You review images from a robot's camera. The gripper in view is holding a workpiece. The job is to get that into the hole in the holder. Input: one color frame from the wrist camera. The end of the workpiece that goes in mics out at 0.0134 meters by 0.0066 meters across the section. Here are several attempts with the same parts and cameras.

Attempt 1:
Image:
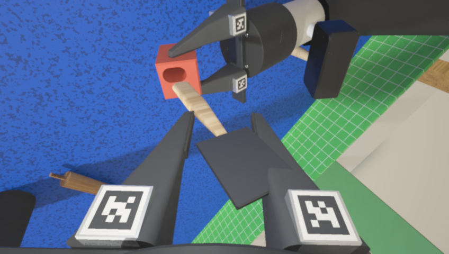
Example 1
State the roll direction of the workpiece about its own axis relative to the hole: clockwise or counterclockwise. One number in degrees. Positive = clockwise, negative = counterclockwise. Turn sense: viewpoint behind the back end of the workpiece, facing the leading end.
+5
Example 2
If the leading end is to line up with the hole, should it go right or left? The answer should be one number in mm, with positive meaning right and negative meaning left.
-4.1
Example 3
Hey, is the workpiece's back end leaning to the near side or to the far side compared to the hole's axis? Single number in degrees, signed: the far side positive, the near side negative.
-7
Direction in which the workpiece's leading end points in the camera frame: [-0.47, -0.52, 0.71]

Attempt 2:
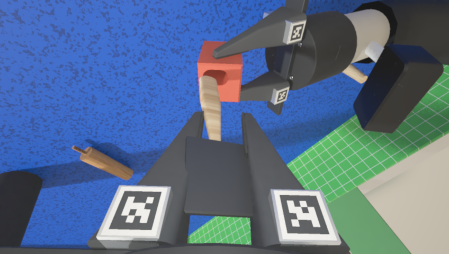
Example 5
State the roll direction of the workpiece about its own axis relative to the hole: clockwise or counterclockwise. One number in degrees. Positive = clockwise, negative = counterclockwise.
+16
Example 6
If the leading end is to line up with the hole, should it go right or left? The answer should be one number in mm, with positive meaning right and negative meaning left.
+5.8
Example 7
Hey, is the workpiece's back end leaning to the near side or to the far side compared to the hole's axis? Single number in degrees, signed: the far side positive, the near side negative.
-4
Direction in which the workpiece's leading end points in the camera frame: [-0.11, -0.63, 0.77]

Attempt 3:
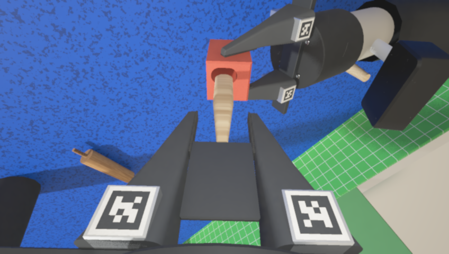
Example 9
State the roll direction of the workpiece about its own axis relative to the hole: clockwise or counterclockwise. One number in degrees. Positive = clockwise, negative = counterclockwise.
0
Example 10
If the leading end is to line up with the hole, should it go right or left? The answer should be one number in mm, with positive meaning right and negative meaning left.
0.0
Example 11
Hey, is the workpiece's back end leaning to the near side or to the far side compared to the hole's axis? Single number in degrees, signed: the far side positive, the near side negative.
0
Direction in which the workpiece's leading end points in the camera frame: [0.01, -0.66, 0.75]

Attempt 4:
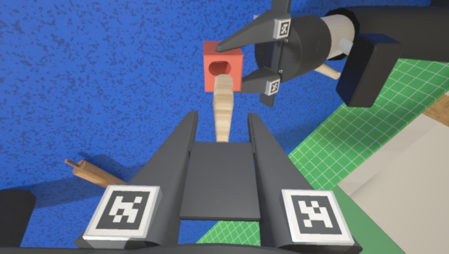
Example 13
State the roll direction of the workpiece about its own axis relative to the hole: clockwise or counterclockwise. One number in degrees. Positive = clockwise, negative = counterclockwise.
0
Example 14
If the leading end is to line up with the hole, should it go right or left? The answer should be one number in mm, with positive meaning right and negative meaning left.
-1.8
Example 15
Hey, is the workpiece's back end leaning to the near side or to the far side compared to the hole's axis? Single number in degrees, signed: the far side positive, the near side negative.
+3
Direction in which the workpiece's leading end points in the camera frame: [0.01, -0.66, 0.75]

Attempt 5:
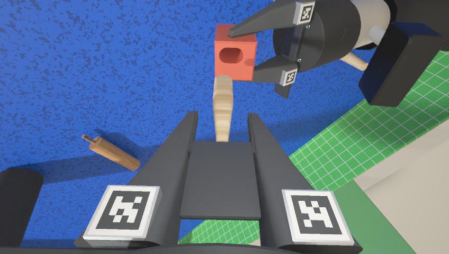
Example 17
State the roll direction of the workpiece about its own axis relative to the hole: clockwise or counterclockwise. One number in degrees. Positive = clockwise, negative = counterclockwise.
0
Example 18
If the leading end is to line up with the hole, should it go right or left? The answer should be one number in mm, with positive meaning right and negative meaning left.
+6.1
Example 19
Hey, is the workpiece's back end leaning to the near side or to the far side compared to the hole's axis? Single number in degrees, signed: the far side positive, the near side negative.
-1
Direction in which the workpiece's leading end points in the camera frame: [0.01, -0.65, 0.76]

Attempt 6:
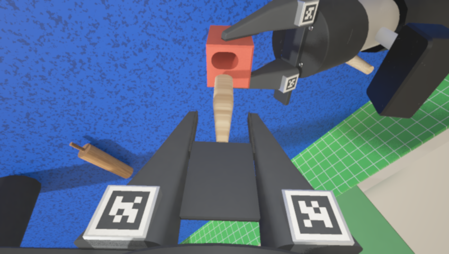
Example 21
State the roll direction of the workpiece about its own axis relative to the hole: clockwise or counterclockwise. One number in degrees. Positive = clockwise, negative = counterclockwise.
+1
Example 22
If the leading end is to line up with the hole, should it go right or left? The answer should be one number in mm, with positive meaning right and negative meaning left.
+0.3
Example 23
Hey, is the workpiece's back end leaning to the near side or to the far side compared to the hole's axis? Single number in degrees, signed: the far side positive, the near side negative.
0
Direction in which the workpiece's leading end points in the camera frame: [0.01, -0.66, 0.75]

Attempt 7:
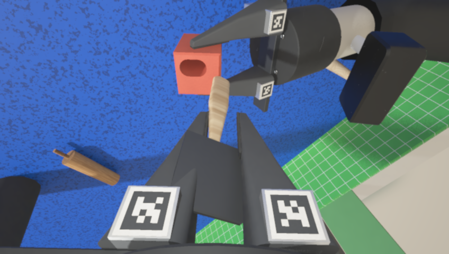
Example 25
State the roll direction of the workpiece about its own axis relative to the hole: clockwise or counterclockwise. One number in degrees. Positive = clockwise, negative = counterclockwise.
+24
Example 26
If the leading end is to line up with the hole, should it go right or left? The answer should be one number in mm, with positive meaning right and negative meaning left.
-22.9
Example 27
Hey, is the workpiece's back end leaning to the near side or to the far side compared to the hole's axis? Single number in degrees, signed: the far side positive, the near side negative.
-1
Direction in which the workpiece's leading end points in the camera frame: [0.04, -0.62, 0.78]

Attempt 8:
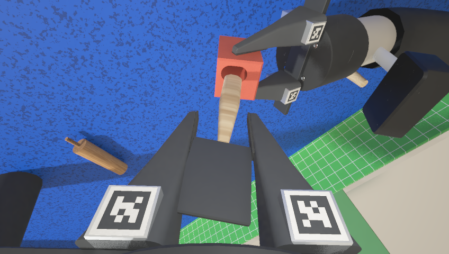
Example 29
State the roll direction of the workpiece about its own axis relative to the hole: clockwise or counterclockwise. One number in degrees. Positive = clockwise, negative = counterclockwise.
+4
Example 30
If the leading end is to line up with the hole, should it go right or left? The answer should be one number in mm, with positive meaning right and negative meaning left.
+0.5
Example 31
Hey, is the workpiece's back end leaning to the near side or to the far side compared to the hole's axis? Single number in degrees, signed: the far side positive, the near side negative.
-2
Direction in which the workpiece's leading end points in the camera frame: [0.11, -0.66, 0.75]
